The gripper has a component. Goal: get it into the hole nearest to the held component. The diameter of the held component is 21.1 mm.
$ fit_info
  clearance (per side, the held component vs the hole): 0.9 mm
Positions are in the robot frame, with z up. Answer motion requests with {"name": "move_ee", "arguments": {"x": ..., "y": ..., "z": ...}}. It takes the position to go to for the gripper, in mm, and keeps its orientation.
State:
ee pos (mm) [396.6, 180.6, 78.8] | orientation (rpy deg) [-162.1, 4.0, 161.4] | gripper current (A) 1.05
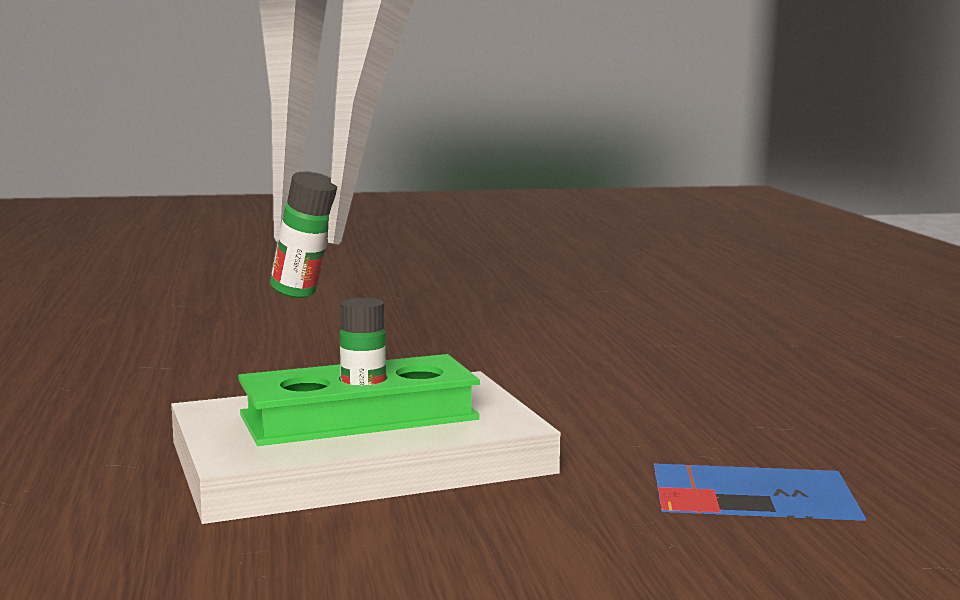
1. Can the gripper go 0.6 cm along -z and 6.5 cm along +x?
{"name": "move_ee", "arguments": {"x": 461.6, "y": 180.6, "z": 72.8}}
